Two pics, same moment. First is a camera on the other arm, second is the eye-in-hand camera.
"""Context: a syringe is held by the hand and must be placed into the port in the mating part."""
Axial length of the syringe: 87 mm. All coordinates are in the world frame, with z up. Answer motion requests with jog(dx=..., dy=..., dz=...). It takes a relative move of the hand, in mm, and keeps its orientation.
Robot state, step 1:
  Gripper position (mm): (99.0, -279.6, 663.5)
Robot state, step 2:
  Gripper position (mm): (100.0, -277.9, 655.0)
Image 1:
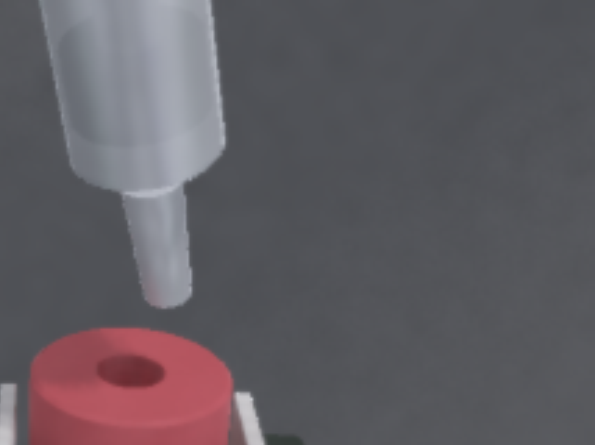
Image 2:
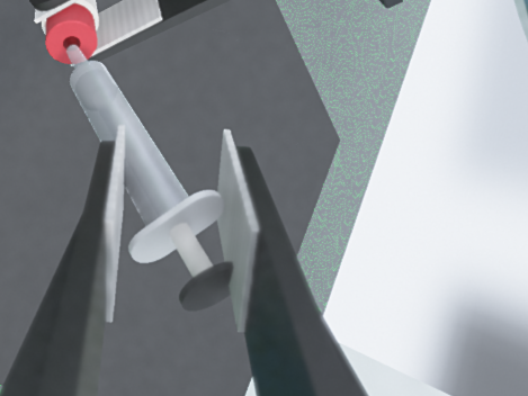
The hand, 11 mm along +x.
jog(dx=11.0, dy=0.0, dz=0.0)
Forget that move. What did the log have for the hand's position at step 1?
(99.0, -279.6, 663.5)
